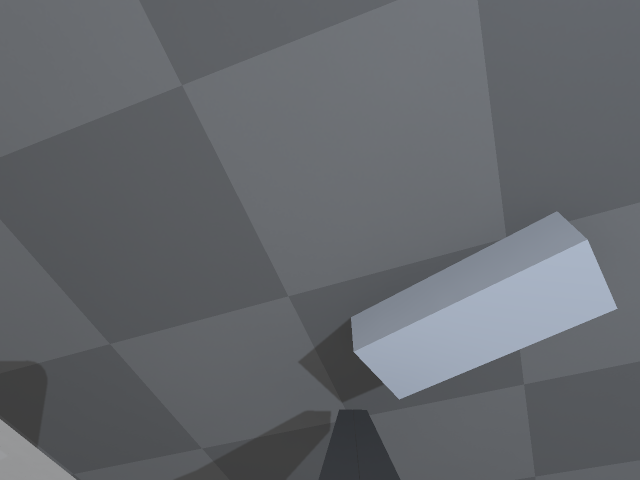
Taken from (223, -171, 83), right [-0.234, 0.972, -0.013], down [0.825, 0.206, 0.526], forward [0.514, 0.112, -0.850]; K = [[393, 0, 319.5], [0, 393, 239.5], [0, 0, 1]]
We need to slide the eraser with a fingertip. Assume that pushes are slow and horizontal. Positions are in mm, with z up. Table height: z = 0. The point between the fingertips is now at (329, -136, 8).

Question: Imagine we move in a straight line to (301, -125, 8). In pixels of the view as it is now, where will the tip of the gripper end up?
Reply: (418, 364)

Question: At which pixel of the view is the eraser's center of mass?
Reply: (471, 313)

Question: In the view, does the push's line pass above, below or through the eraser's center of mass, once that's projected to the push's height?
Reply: Through it

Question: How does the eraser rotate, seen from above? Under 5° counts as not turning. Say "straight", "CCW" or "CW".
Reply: straight

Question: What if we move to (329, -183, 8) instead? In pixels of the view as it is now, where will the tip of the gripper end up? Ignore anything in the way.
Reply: (200, 393)
